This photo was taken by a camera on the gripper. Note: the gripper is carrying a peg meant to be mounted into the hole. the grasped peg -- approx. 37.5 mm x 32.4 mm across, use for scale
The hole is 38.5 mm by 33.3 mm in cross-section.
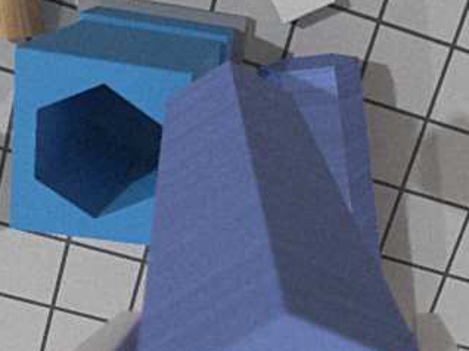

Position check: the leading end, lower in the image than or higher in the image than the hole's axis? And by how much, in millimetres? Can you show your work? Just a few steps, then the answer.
Leading end at (232,130), hole at (99,152)
Gap along the axis ≈ 3.7 mm
Pushed straight in, it lands at (233,126)
Its miss has a component of 23.3 px toward the top of the picture
Scale that way ≈ 3.61 px/mm
Offset = 23.3 / 3.61 = 6.5 mm
Answer: 6.5 mm higher

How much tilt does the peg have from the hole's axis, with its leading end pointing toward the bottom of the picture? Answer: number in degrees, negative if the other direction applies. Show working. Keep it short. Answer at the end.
Leading end at (232,130)
50 mm back along its center line: (243,194)
If it were straight, that would be at (209,185)
The difference has a component of 9.9 px toward the bottom of the picture
At about 4.56 px/mm, that's 9.9 / 4.56 = 2.2 mm
Its tail end leans asin(2.2 / 50) = 3° that way, so its leading end points toward the top of the picture
Answer: -3

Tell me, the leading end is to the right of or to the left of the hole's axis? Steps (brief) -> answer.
Leading end at (232,130), hole at (99,152)
Gap along the axis ≈ 3.7 mm
Pushed straight in, it lands at (233,126)
Its miss has a component of 136.1 px to the right
Scale that way ≈ 3.77 px/mm
Offset = 136.1 / 3.77 = 36.1 mm
Answer: Right

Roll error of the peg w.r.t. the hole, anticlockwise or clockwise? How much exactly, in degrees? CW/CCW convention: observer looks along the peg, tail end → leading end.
9° anticlockwise
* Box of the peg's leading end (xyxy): [167, 64, 293, 192]
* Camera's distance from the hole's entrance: 23.3 cm
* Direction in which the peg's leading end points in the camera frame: [-0.22, -0.35, 0.91]
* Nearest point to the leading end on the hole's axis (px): (95,156)
